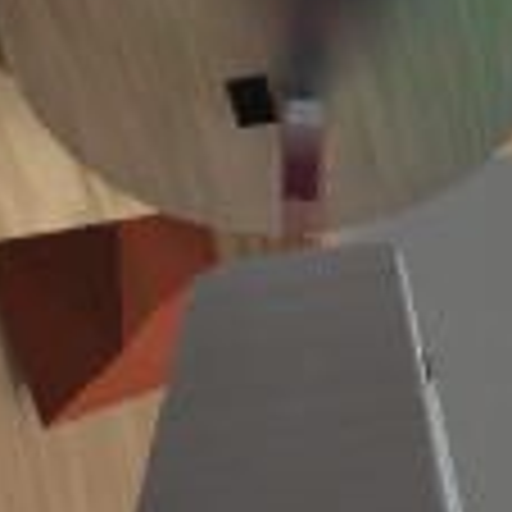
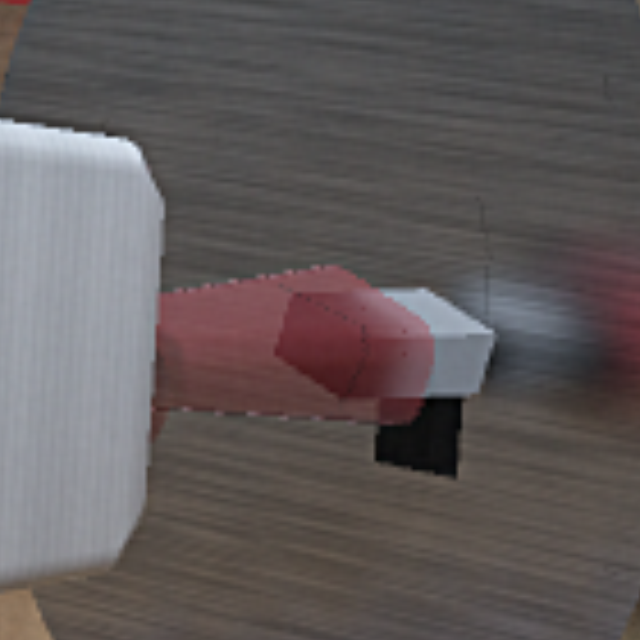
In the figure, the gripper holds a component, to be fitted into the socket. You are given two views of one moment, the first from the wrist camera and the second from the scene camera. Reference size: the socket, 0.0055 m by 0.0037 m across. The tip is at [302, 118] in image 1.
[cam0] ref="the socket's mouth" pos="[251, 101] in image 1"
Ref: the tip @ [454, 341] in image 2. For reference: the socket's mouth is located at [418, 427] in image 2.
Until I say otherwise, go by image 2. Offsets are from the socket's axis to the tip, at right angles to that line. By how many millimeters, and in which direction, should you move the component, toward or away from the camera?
3.2 mm away from the camera
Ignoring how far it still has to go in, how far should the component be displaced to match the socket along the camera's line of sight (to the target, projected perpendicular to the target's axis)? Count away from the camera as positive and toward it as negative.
+3.2 mm
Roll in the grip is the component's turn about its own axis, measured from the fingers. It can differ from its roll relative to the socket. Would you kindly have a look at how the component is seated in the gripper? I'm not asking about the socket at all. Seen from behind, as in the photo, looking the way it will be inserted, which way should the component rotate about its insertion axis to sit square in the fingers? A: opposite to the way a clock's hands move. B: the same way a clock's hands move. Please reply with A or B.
A
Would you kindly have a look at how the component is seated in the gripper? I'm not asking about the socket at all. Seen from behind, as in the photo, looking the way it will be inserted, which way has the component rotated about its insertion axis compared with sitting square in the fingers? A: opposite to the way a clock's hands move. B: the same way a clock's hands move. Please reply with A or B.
B
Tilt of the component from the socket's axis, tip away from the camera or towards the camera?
Away
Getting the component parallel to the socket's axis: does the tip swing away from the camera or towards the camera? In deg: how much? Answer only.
Towards, 3°
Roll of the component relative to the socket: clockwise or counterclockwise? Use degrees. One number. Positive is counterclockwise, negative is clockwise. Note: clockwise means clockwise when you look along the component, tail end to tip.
-18
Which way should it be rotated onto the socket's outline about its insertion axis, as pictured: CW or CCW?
CCW
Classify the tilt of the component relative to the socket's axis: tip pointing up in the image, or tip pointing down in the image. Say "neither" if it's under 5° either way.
neither
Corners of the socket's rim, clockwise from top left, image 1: [225, 82], [263, 75], [277, 121], [239, 127]
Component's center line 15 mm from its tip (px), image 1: [301, 230]
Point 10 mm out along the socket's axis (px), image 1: [248, 169]
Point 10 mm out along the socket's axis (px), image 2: [250, 432]
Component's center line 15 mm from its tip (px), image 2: [211, 351]
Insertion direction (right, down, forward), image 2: [0.77, -0.05, 0.64]
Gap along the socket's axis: 0.5 mm
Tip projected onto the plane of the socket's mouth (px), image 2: [462, 340]
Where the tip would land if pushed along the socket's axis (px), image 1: [302, 115]
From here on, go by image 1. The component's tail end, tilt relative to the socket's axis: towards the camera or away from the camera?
Away
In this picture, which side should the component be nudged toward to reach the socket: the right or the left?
It should be nudged toward the left.
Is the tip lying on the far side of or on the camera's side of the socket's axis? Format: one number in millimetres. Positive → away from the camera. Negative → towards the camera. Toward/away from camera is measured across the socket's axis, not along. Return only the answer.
1.4
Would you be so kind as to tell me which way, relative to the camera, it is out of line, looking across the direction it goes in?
Away from the camera
